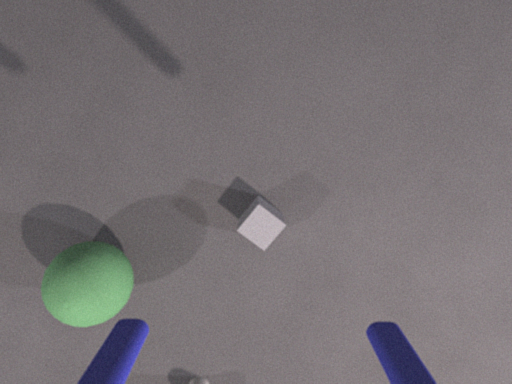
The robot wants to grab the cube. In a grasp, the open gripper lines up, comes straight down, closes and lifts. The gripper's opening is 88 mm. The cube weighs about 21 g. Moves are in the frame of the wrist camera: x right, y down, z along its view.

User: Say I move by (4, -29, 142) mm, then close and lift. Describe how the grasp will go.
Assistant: It's held firmly, and lifts cleanly.

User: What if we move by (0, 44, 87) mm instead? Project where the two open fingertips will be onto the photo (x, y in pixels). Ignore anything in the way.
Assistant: (191, 339) and (322, 341)
